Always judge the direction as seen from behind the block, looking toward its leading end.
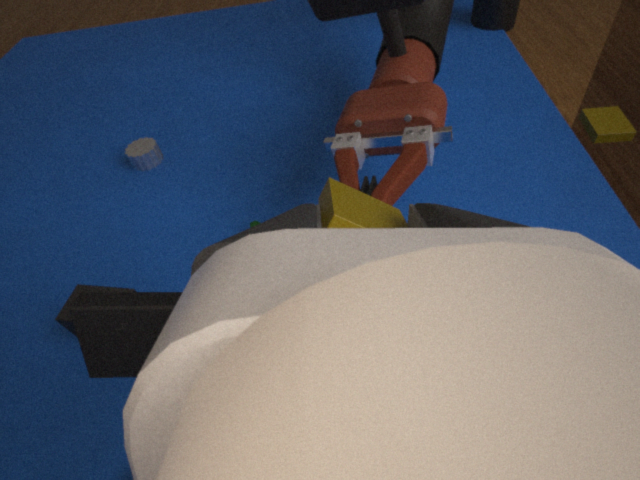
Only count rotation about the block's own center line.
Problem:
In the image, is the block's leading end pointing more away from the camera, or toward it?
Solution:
Away

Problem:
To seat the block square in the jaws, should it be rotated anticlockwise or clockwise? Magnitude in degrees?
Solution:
25° anticlockwise
